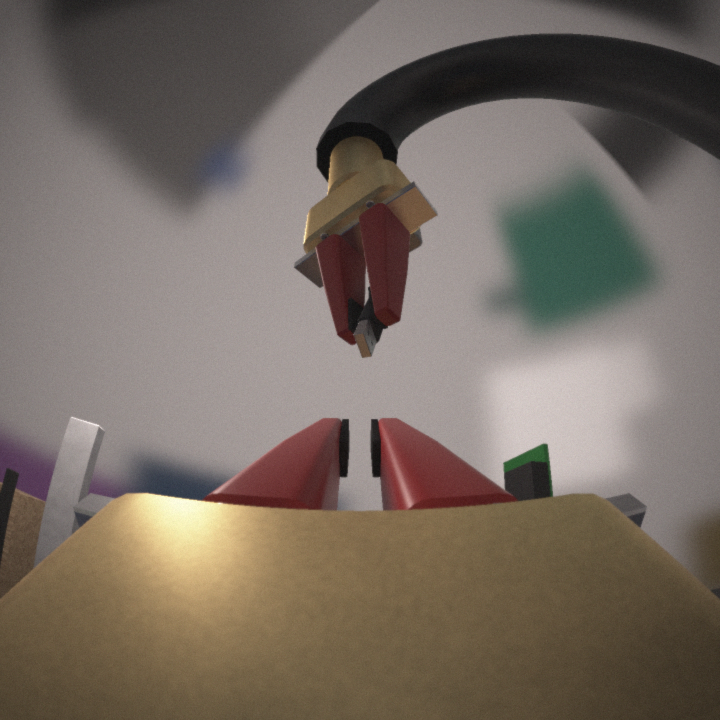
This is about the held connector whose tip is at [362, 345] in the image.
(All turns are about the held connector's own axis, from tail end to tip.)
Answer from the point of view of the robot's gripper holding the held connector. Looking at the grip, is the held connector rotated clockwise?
No

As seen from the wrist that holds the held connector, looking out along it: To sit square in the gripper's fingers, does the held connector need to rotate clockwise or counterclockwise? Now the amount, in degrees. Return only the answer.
Clockwise, 18°
